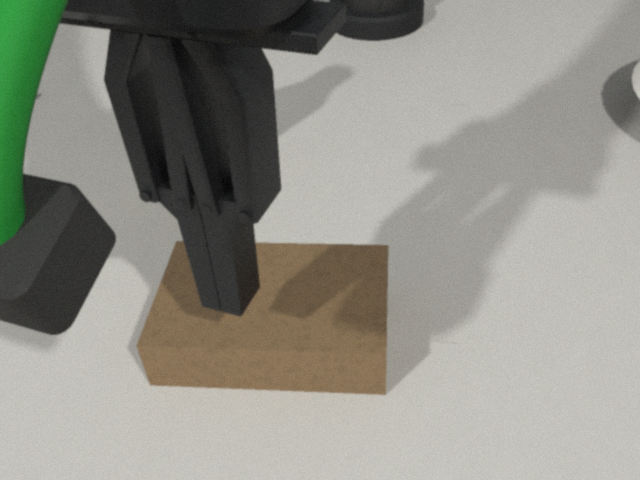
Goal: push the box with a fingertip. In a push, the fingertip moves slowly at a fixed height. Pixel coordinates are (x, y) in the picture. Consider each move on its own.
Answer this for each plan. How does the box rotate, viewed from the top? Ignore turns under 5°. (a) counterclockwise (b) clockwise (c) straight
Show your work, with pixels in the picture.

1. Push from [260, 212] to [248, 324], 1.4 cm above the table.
Center of mass: [273, 312]
Looking along the push, its line passes 1.2 cm right of the center of mass.
Pushing on the right turns it counterclockwise.
Answer: a

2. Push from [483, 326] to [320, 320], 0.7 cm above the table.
Center of mass: [273, 312]
Looking along the push, its line passes 0.2 cm right of the center of mass.
That leaves almost no lever to turn it.
Answer: c
